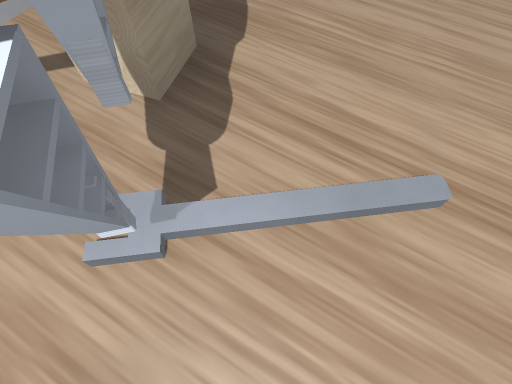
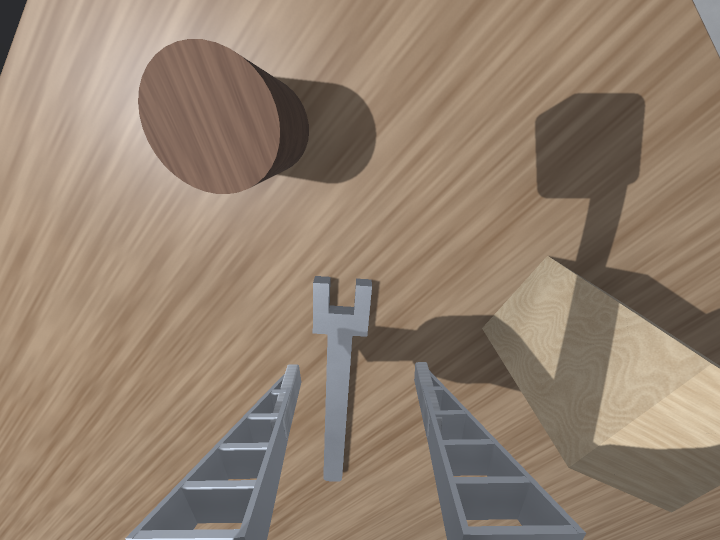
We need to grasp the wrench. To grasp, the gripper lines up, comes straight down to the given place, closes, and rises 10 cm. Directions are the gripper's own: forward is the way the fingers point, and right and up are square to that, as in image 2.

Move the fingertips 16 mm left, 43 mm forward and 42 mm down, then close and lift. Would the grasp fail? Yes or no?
No

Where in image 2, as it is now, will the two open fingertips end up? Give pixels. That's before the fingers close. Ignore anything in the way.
[295, 374] and [379, 372]

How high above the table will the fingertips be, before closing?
7 mm
